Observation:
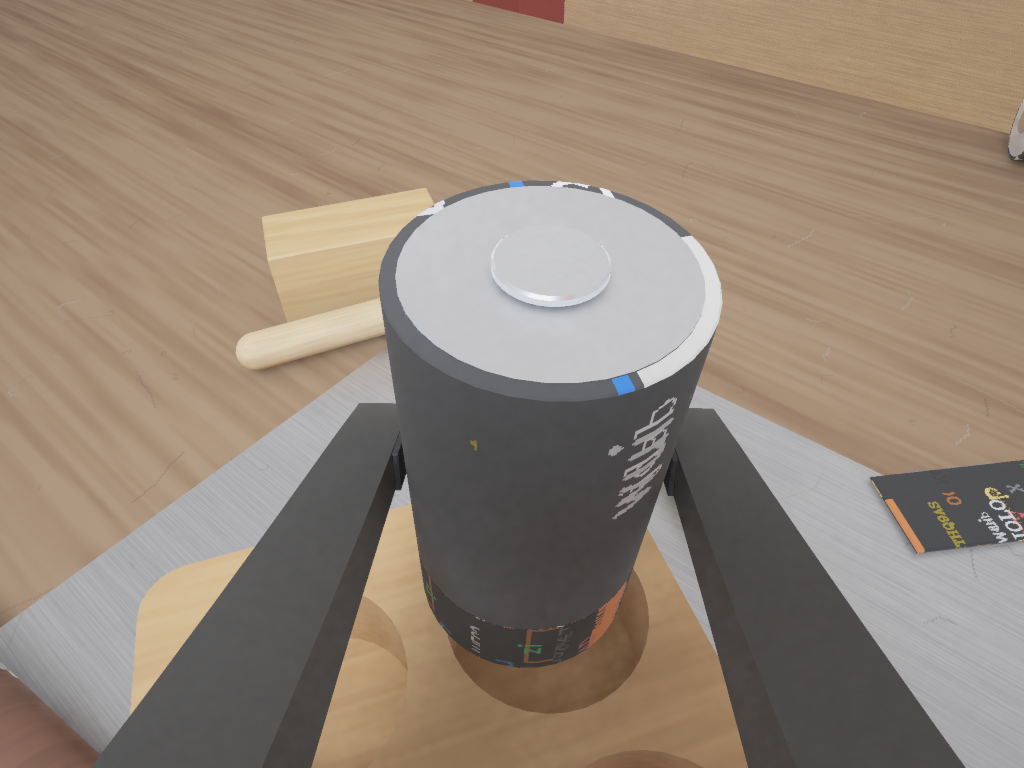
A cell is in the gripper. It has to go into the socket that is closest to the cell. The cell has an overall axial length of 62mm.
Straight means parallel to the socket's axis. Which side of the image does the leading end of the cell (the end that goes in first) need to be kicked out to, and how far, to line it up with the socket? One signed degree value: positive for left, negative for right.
-3°

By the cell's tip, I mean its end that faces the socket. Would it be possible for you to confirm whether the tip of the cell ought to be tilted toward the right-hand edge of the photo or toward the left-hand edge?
It ought to be tilted toward the right-hand edge.

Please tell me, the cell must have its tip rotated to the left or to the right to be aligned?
To the right.

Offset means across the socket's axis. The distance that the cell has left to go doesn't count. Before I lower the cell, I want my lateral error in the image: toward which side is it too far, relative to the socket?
The left.

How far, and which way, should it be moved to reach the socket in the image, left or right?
4.0 mm right

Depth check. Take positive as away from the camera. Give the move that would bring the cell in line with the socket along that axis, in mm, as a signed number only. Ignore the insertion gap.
-1.6

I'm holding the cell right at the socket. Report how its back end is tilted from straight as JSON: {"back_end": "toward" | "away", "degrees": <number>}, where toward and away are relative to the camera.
{"back_end": "toward", "degrees": 3}

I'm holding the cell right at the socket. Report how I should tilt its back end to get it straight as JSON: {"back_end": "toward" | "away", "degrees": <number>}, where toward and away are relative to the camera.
{"back_end": "away", "degrees": 3}
